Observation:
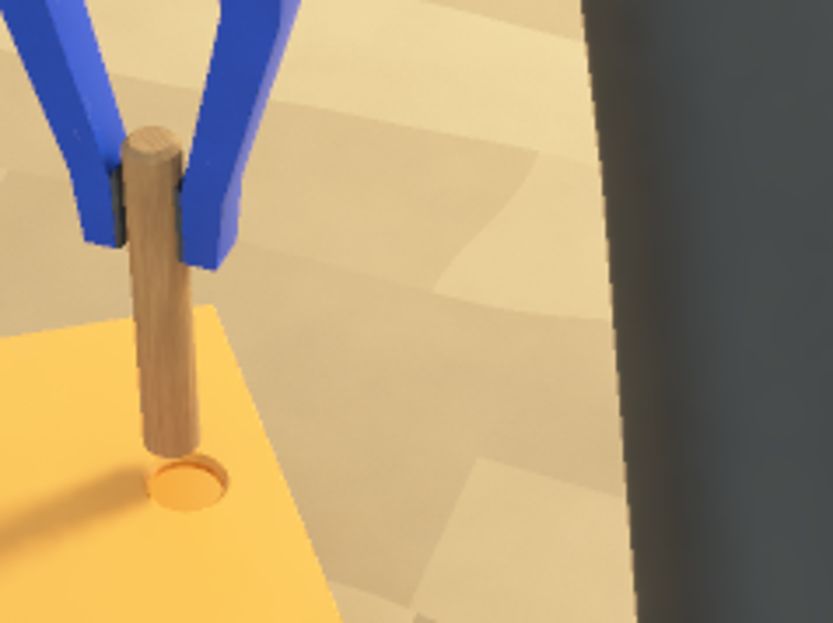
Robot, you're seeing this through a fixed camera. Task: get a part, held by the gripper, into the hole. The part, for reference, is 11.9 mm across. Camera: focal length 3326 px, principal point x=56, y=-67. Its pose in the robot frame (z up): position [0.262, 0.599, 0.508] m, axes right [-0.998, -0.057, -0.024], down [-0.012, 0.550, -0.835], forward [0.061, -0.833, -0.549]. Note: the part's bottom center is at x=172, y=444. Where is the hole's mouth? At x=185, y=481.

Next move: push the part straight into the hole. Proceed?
Not yet. Swing the part's top 3 deg right, pivoting on its bottom. Move the part 2.6 mm right and 4.0 mm to the near side. Then guide it straight in.
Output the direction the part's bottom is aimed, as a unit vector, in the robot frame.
[-0.05, 0.02, -1.00]
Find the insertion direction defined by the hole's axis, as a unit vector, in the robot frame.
[0.00, 0.00, -1.00]
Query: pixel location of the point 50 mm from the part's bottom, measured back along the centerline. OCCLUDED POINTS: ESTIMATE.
x=158, y=250
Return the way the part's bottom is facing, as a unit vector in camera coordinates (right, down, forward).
[0.07, 0.84, 0.53]
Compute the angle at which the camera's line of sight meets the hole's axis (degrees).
47 deg
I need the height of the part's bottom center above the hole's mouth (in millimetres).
6.4 mm
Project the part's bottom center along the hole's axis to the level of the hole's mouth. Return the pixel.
x=172, y=468
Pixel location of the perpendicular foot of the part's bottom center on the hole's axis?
x=185, y=458
